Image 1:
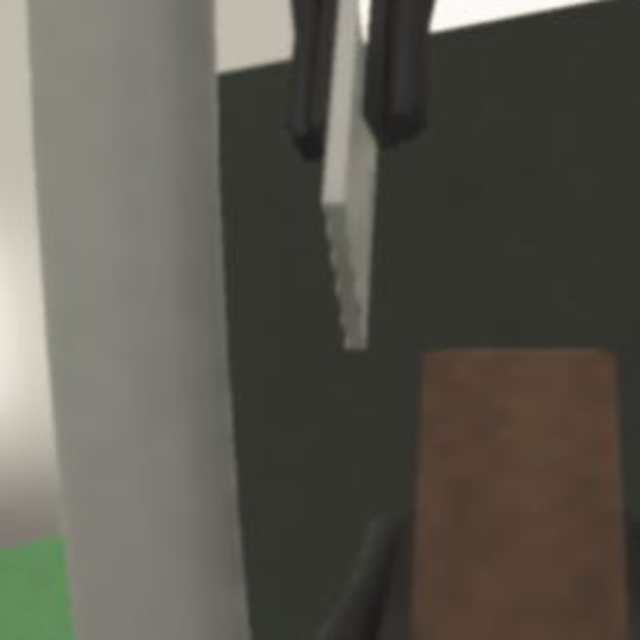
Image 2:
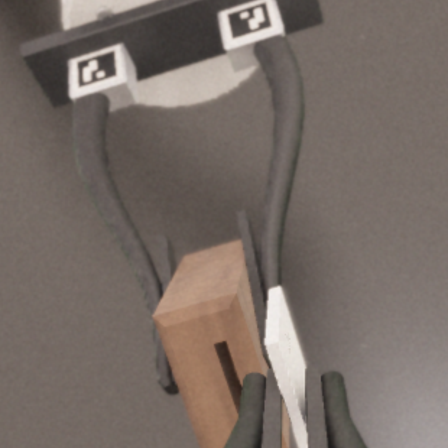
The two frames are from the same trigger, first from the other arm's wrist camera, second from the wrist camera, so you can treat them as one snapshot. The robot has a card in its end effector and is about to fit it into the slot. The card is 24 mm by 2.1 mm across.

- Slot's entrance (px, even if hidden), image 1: (492, 456)
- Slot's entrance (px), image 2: (238, 395)
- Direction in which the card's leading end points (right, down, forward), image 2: [0.00, -0.27, 0.96]

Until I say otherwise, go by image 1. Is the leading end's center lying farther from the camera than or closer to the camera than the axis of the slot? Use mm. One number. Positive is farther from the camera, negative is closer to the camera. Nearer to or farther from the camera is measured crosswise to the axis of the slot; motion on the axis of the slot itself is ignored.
-10.5

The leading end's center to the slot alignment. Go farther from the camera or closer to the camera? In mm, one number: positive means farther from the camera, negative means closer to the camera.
10.5
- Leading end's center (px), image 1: (345, 280)
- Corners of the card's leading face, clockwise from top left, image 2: (269, 289), (280, 286), (317, 403), (306, 406)
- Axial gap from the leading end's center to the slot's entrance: 14.7 mm
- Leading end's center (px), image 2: (293, 347)
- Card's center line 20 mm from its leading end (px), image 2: (294, 385)

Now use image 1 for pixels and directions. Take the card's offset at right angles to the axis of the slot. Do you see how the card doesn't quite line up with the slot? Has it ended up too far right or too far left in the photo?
It's ended up too far left.

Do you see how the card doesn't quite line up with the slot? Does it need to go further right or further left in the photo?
It needs to go further right.
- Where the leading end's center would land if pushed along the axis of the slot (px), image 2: (293, 323)
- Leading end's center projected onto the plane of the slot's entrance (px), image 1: (334, 390)
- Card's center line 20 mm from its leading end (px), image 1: (354, 147)
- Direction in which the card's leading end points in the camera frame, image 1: [0.02, 0.82, -0.57]

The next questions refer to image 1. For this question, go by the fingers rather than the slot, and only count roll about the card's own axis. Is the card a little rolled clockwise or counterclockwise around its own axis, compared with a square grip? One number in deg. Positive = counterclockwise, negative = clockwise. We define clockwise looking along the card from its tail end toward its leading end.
16
